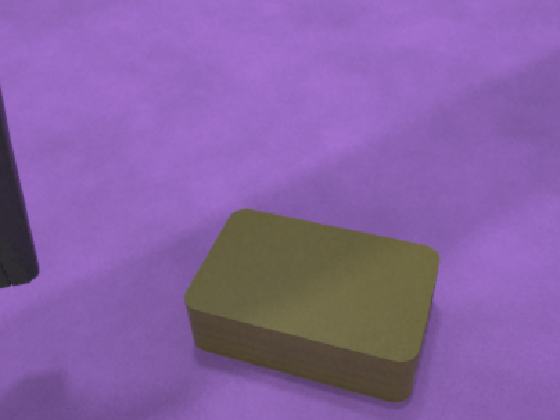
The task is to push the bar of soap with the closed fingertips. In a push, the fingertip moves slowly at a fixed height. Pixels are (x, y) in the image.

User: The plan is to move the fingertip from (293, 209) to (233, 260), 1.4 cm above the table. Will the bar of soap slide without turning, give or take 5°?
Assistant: No
